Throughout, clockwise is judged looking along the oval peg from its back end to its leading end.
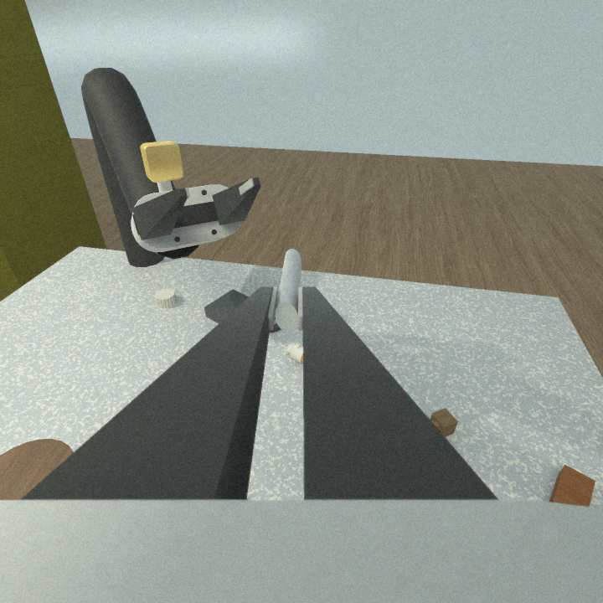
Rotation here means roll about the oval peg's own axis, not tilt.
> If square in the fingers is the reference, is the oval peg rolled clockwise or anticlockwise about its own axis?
Anticlockwise
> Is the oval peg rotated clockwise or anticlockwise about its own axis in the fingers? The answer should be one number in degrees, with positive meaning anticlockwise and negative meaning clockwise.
9.4
